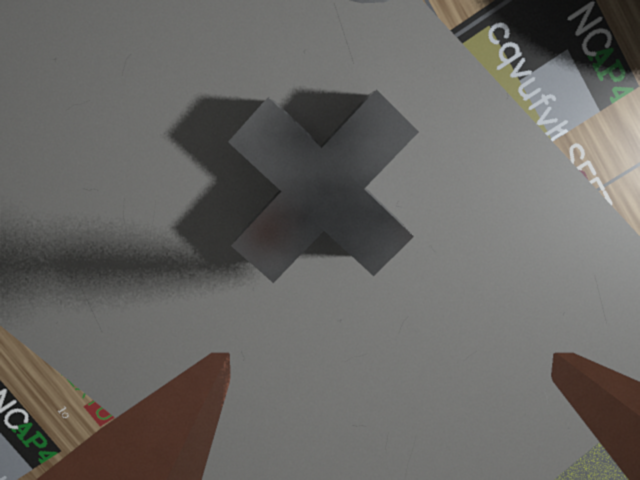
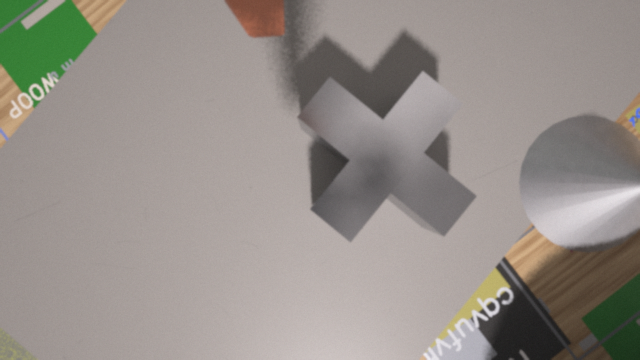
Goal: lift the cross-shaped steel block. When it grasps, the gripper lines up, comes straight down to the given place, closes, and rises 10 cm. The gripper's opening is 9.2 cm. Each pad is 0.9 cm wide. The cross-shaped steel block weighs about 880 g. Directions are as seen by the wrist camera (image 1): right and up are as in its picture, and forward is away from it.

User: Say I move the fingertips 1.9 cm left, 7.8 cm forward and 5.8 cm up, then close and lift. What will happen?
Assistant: It's held firmly, and lifts cleanly.

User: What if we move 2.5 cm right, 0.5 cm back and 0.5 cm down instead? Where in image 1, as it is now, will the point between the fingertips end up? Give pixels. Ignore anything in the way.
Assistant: (484, 387)

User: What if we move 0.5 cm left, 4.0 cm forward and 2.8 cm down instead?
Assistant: (362, 414)

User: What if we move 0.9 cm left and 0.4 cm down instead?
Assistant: (360, 377)

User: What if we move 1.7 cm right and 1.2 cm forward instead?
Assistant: (441, 357)
